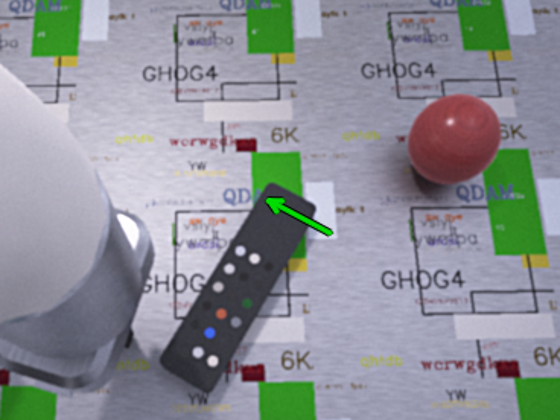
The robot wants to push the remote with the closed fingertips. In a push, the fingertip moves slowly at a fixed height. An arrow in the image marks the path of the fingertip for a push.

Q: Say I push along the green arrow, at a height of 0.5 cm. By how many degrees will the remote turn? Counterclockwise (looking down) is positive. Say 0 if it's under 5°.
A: 24
